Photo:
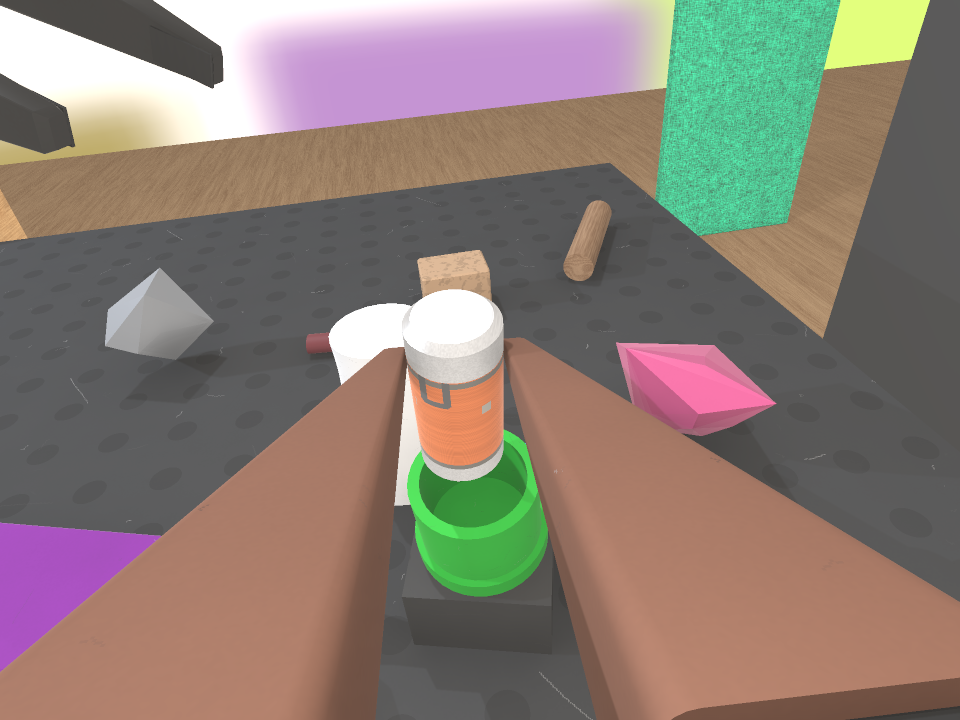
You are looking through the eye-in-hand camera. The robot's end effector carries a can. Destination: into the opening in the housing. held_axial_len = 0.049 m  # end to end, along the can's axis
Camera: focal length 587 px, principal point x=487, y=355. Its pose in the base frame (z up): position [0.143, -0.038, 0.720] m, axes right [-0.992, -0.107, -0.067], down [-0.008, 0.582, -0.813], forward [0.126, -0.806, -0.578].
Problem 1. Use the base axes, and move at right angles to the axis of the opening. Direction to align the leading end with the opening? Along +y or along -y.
+y

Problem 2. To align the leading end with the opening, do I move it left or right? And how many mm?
Right, 1.3 mm

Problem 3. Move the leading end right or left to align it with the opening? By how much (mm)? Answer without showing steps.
Right, 1.3 mm

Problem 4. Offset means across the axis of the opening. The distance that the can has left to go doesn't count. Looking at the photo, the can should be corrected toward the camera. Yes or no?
Yes

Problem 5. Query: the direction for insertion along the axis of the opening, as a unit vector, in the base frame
[0.00, -0.17, -0.98]

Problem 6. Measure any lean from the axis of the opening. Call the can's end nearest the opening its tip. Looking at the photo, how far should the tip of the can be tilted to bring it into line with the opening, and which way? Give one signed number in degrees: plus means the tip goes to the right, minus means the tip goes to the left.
4°

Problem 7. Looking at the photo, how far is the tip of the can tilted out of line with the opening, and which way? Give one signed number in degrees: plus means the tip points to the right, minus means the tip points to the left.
-4°

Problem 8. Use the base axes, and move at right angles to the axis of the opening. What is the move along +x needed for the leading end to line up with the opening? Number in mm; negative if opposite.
-2.5

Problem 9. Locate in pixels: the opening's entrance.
x=472, y=477

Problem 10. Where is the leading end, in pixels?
x=462, y=450

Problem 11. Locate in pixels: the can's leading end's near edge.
x=468, y=478

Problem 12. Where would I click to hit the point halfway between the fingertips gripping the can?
x=454, y=349

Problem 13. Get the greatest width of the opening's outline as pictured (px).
109 px

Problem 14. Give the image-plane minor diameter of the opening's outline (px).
92 px

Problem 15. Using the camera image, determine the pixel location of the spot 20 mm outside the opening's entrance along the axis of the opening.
x=464, y=434

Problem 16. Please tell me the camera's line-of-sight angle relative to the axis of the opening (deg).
33 deg

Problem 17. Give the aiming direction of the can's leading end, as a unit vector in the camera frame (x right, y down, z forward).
[0.02, 0.72, 0.70]

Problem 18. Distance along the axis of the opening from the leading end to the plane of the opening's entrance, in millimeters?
7.0 mm

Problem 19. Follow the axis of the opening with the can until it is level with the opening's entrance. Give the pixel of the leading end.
x=465, y=465
